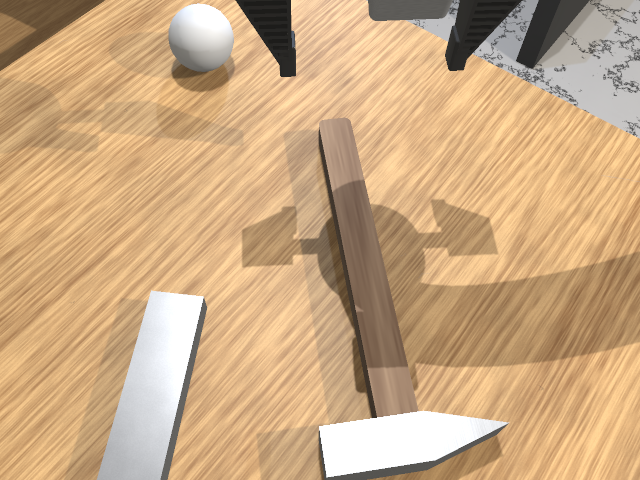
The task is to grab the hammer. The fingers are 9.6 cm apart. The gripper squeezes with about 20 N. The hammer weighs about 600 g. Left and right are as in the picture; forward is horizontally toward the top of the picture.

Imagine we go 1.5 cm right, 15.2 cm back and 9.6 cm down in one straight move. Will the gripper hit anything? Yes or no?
No
